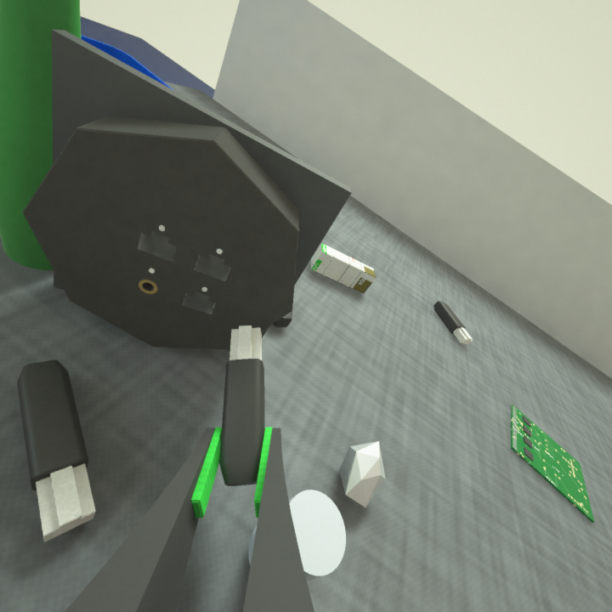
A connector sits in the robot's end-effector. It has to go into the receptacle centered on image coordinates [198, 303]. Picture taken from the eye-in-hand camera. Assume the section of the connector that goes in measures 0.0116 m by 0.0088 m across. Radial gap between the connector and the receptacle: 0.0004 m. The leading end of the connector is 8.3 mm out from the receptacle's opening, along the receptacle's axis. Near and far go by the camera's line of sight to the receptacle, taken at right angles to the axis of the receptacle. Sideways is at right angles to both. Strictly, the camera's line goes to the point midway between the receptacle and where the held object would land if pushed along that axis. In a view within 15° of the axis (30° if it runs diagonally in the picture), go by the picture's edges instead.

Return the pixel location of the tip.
(247, 332)

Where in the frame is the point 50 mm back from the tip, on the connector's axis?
(242, 465)

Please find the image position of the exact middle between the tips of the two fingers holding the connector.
(245, 434)

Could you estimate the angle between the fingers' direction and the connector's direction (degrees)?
30°

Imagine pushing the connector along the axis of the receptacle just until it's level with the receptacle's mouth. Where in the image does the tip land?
(249, 318)

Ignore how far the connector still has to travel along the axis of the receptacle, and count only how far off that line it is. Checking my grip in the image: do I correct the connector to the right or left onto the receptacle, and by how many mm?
Left, 21.7 mm

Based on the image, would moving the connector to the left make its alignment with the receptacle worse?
No

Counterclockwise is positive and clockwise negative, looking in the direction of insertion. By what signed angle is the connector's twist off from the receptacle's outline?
+28°

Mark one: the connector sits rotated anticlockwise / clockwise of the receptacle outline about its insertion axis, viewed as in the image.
anticlockwise

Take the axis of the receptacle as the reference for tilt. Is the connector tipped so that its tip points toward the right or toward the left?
Its tip points toward the left.

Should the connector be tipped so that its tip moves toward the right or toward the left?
Its tip should move toward the right.

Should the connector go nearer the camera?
Yes

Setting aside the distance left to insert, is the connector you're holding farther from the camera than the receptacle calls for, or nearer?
Farther

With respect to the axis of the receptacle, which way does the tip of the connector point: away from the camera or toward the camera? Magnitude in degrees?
toward, 12°
